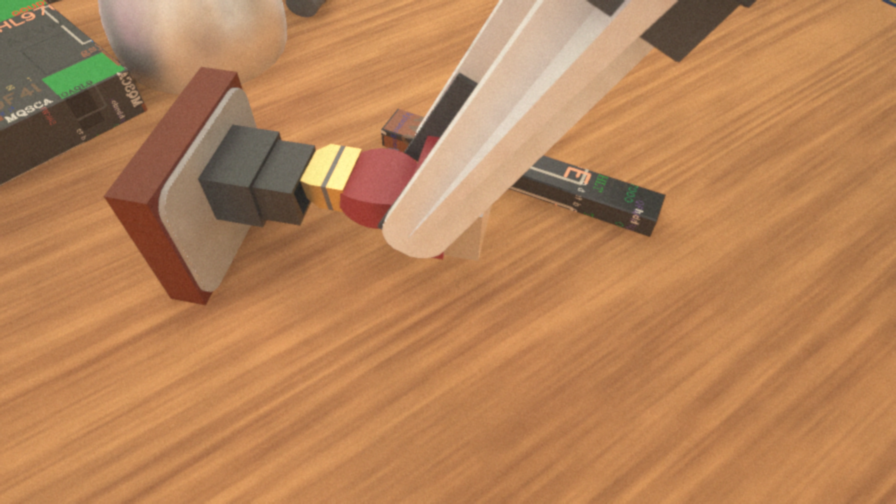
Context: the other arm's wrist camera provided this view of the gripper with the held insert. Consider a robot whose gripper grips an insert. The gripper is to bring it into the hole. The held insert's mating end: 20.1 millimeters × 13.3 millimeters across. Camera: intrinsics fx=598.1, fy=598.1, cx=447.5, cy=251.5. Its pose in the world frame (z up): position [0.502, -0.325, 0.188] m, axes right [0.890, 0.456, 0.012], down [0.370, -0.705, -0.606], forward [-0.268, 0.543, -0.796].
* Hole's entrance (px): (307, 185)
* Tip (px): (310, 175)
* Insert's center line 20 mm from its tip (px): (366, 185)
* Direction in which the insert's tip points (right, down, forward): [-0.98, -0.18, 0.12]
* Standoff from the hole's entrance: 2.2 mm
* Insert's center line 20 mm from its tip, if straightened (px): (367, 184)
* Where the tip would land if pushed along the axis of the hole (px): (304, 174)
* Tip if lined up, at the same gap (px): (313, 186)
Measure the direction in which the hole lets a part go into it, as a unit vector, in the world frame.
[-0.96, -0.27, 0.00]
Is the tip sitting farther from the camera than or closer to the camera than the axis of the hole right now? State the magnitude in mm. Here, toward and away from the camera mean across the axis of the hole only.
4.1 mm closer
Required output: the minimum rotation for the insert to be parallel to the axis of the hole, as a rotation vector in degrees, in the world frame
[0, 0, 1]
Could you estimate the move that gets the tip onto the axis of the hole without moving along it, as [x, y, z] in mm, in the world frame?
[0.0, 0.1, -5.3]
